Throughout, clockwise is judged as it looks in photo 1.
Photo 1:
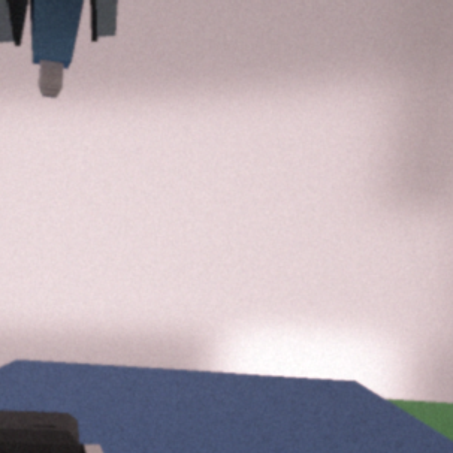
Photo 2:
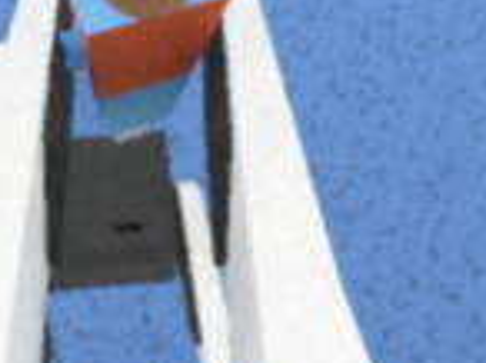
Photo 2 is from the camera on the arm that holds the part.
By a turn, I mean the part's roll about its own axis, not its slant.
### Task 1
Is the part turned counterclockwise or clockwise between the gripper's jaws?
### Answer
Clockwise
